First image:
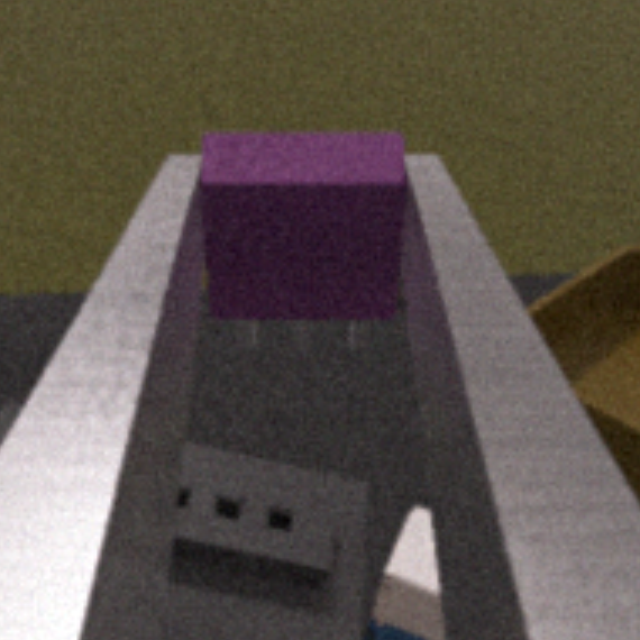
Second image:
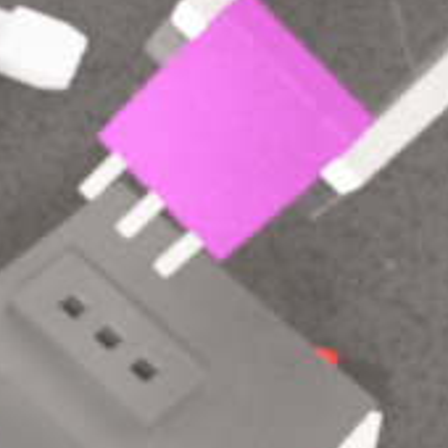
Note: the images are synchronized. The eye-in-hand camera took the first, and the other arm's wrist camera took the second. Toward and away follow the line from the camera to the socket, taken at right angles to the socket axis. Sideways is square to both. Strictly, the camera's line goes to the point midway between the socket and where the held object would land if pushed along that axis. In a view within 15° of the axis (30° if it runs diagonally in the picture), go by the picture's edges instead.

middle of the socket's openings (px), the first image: [229, 507]
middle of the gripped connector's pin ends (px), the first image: [303, 341]
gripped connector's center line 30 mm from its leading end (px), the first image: [303, 198]
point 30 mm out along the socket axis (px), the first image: [271, 351]
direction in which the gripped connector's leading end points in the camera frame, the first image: [0.00, 0.72, 0.70]
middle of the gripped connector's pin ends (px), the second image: [126, 228]
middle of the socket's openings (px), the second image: [108, 335]
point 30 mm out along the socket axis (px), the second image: [167, 229]
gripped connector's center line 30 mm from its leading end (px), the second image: [261, 101]
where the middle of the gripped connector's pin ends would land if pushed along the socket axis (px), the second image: [72, 333]
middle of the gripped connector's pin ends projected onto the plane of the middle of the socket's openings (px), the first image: [260, 492]
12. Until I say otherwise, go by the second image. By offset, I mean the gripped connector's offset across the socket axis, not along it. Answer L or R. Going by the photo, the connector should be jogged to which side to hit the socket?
R
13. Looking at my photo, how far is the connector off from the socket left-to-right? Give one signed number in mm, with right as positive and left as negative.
-5.5 mm
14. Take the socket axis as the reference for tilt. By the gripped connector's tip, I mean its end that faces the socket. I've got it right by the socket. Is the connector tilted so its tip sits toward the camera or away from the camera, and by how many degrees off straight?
Tip toward the camera, 13°
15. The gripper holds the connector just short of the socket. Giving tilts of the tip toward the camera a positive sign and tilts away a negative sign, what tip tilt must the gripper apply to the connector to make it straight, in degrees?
-13°
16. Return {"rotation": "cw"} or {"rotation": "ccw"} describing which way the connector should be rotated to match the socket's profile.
{"rotation": "cw"}
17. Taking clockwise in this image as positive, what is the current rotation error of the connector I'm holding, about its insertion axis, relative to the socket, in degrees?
-6°
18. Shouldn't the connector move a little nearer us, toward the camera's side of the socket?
No
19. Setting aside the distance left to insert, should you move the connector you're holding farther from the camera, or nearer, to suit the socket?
Farther
